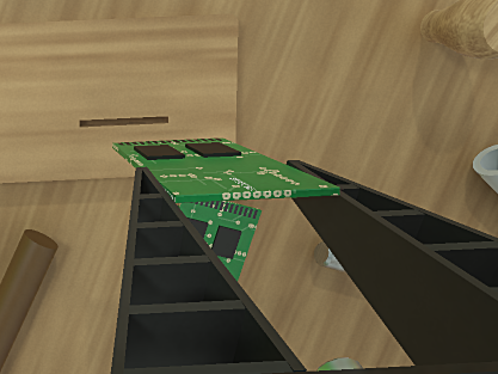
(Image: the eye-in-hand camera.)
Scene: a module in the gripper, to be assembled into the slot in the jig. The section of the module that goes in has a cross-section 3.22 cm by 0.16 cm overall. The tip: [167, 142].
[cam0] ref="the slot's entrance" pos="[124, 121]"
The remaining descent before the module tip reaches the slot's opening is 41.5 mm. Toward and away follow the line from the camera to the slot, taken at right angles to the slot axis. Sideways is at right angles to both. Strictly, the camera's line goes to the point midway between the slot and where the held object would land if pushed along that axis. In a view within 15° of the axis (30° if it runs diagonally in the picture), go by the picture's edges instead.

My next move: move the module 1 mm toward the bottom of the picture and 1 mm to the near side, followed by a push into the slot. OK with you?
Yes. It's already straight, so go ahead.
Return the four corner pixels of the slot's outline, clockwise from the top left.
[79, 120], [168, 116], [168, 123], [79, 127]
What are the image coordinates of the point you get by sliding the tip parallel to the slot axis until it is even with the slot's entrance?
[127, 119]
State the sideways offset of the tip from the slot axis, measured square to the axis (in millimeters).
1 mm
